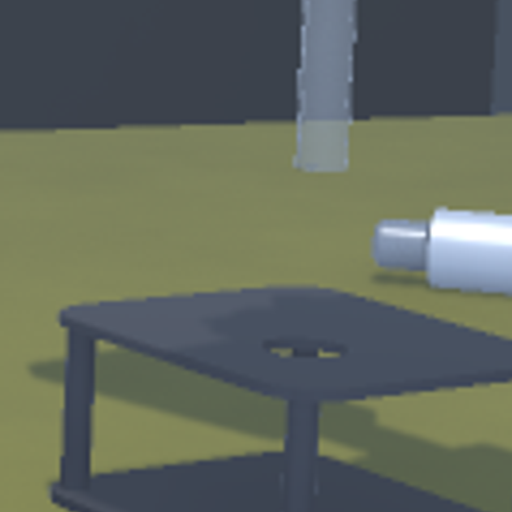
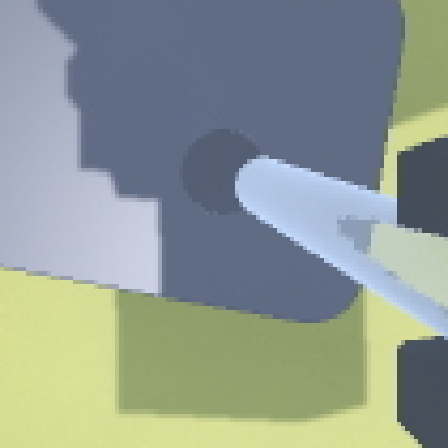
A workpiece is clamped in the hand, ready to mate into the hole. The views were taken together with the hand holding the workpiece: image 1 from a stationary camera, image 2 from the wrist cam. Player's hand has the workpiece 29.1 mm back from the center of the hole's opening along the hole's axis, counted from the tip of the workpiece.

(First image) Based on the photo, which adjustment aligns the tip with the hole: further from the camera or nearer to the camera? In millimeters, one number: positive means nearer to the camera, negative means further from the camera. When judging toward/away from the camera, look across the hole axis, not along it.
-1
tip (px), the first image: [321, 168]
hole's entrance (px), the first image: [304, 347]
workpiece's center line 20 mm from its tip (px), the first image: [327, 42]
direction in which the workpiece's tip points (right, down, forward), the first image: [-0.04, 0.99, 0.13]
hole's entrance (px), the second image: [224, 172]
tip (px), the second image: [263, 186]
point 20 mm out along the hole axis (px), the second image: [243, 181]
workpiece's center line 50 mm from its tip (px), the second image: [351, 227]
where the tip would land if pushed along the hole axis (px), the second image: [233, 173]
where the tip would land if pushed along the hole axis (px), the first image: [311, 349]
